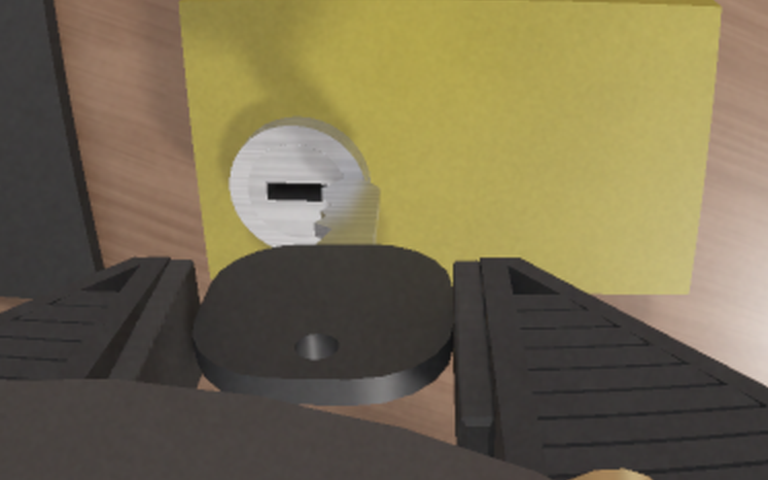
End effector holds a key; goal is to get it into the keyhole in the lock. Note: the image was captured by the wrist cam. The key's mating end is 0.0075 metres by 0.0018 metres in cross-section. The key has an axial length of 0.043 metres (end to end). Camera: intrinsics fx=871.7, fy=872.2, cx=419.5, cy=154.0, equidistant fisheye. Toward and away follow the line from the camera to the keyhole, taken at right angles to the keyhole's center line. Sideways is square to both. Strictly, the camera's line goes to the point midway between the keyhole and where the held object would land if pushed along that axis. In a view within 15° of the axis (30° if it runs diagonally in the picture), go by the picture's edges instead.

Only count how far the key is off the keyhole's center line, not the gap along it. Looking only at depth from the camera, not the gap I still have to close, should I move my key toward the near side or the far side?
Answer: Toward the far side.
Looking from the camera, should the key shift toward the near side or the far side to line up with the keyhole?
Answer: Far side
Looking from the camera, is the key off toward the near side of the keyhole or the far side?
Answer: Near side
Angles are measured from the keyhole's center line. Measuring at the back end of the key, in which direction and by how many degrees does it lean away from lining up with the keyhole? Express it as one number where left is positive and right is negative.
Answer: -4°
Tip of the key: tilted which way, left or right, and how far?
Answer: 4° to the left
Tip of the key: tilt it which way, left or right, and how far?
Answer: 4° to the right
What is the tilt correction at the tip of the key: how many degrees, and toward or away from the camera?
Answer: 2° toward the camera
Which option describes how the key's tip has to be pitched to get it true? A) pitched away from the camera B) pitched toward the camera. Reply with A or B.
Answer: B
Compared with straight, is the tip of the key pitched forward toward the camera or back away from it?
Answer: The tip is pitched back away from the camera.
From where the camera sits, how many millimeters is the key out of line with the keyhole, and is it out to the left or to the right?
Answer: 6 mm, to the right
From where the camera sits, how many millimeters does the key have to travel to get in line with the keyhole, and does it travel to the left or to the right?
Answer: 6 mm, to the left
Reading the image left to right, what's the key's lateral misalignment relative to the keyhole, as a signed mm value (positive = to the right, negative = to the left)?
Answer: +6 mm
